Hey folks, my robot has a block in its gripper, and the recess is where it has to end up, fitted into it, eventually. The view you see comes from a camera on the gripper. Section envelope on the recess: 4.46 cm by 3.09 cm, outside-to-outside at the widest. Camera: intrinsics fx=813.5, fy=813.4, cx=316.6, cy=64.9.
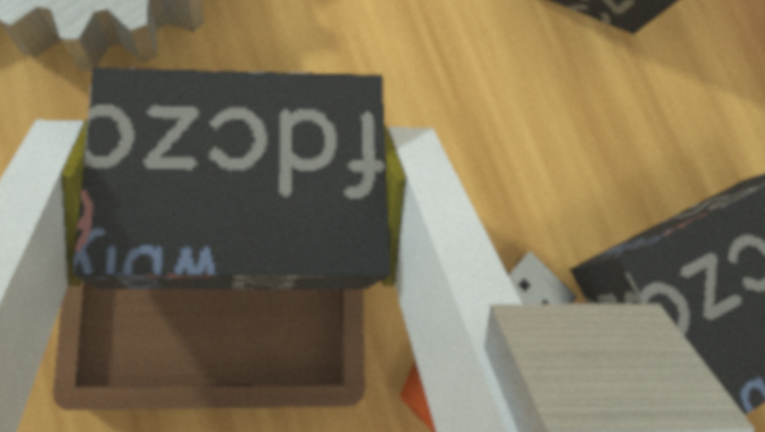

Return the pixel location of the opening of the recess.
(215, 289)
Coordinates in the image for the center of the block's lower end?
(236, 198)
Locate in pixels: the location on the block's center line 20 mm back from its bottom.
(237, 172)
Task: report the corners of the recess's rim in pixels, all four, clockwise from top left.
(90, 198), (342, 201), (345, 384), (74, 387)
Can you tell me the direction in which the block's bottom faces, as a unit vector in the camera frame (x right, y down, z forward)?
[-0.10, 0.34, 0.93]
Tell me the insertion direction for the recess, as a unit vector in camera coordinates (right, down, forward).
[-0.09, 0.31, 0.94]
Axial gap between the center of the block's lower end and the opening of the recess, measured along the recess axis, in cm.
Hard to tell from nearly end-on: probably 0.00 to 1.50 cm. A look from the side would settle it.
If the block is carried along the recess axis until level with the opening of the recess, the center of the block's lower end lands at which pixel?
(236, 203)
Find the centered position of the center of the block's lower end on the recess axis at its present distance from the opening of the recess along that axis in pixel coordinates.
(214, 287)
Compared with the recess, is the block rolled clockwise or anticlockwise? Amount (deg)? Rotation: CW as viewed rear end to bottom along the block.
0.0°
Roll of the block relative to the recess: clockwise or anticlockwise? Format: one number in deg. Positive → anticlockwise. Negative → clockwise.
0.0
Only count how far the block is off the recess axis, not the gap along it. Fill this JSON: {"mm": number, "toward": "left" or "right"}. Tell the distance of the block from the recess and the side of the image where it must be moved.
{"mm": 3.2, "toward": "left"}
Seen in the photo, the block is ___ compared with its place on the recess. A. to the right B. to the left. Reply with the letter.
A
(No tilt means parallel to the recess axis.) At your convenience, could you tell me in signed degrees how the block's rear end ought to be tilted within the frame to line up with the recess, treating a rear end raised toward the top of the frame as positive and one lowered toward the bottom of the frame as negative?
-1.8°
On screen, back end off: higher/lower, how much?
Higher, 1.8°
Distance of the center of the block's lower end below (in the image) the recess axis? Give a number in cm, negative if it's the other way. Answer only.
-1.48
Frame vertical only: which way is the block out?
Toward the top
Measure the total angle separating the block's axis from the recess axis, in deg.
1.9°
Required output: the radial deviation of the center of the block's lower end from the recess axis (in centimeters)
1.52 cm
